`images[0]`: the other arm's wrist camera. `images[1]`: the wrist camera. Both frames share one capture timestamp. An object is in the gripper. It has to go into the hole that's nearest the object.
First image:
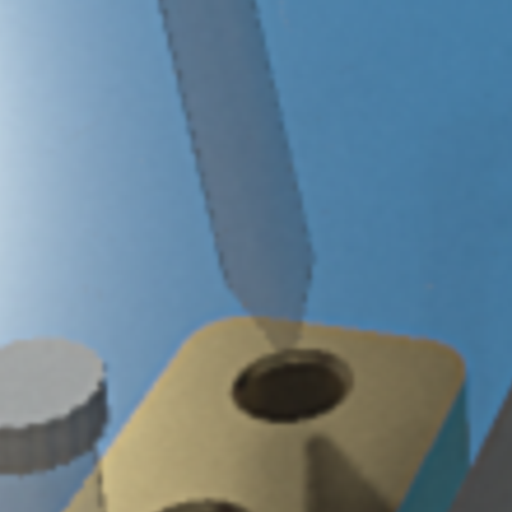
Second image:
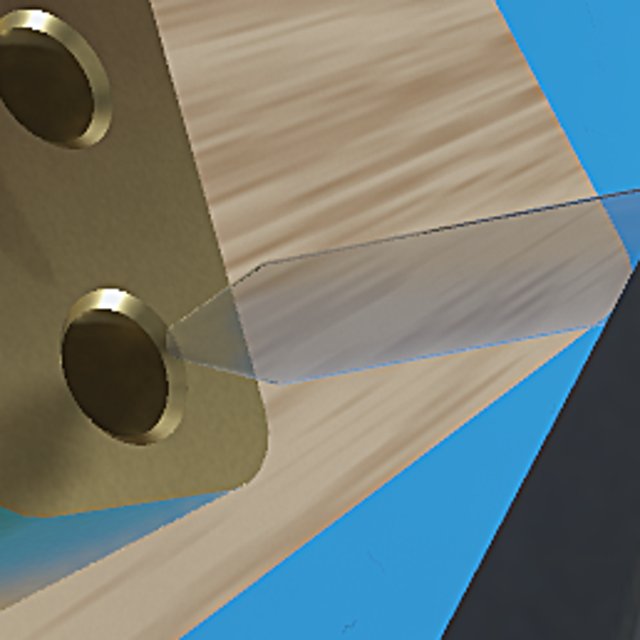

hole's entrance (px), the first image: (292, 385)
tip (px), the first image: (287, 346)
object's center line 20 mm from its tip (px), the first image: (250, 189)
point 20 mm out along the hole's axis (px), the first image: (282, 246)
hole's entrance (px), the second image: (125, 366)
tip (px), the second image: (173, 342)
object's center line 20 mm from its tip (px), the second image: (381, 302)
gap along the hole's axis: 5.6 mm
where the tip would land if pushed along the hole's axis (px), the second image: (129, 366)
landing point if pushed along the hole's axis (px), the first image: (290, 384)

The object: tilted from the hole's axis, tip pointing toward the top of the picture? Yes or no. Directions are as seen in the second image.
yes

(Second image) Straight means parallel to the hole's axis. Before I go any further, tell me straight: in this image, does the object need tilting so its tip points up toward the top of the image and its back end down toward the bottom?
No

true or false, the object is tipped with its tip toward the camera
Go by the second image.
true

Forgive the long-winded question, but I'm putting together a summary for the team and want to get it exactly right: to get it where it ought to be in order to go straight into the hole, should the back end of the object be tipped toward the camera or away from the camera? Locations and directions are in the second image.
Toward
